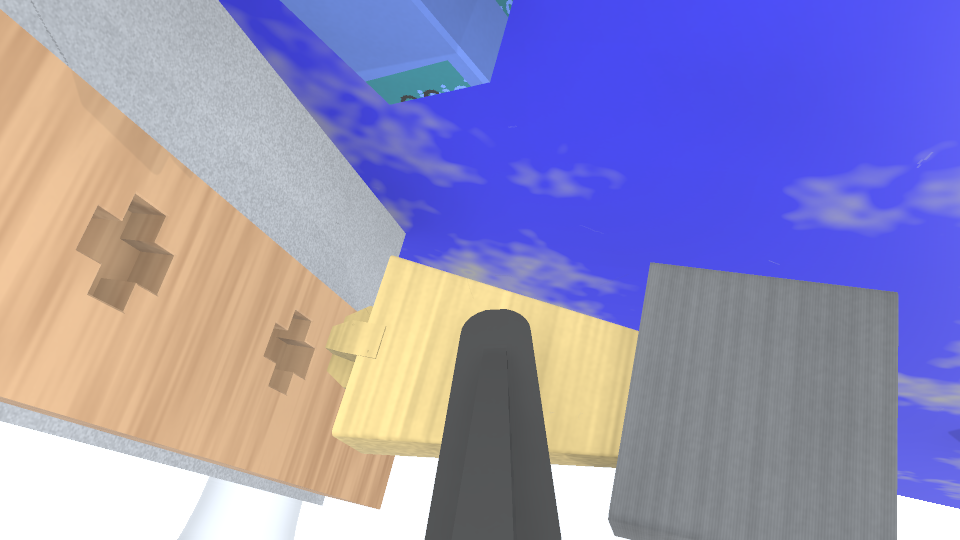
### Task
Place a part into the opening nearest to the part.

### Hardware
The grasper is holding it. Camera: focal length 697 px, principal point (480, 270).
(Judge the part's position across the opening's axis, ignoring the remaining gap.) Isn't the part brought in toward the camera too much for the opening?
Yes

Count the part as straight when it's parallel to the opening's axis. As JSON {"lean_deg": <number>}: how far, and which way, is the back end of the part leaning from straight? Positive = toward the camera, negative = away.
{"lean_deg": -3}

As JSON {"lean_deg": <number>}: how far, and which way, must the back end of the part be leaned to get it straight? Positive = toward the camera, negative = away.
{"lean_deg": 3}

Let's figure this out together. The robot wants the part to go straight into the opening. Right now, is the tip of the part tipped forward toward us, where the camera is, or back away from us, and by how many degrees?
Forward toward us, 3 degrees.

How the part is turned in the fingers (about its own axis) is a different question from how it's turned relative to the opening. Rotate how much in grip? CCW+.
-24°

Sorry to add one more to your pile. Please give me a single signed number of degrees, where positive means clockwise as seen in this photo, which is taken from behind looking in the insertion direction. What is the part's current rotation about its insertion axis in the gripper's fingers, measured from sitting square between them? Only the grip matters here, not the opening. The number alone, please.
-24

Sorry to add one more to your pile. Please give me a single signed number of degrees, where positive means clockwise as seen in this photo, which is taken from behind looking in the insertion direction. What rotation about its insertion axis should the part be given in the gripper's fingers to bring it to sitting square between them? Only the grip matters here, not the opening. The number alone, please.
24

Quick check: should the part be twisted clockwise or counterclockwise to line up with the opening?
counterclockwise

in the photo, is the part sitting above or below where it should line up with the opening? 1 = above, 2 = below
1
